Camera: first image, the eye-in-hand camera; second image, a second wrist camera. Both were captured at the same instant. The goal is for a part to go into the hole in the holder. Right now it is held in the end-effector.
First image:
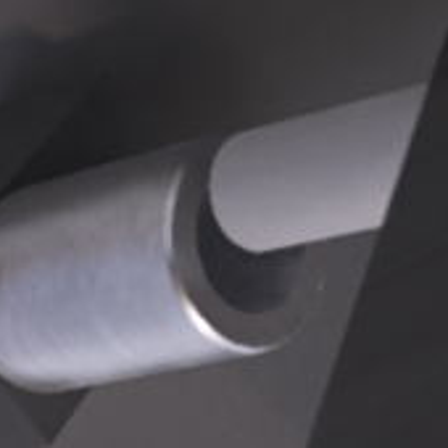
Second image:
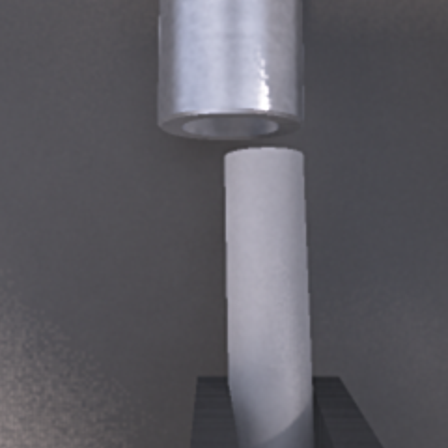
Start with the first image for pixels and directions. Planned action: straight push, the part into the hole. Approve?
No. Swing the part's rear end 2 degrees away from the camera, pivoting on its tip. Move the part 3 mm down in the image and 2 mm away from the camera. Then push it straight in.
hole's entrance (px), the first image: (251, 237)
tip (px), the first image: (255, 190)
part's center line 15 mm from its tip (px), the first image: (395, 157)
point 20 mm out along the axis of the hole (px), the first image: (443, 192)
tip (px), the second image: (263, 156)
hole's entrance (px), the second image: (230, 127)
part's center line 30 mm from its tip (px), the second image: (271, 424)
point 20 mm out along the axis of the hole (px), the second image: (231, 300)
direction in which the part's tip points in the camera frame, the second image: [0.00, -0.97, 0.23]
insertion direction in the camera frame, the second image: [0.01, -0.98, 0.19]
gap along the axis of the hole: 3 mm
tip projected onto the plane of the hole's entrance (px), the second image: (263, 128)
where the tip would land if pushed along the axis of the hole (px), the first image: (226, 198)
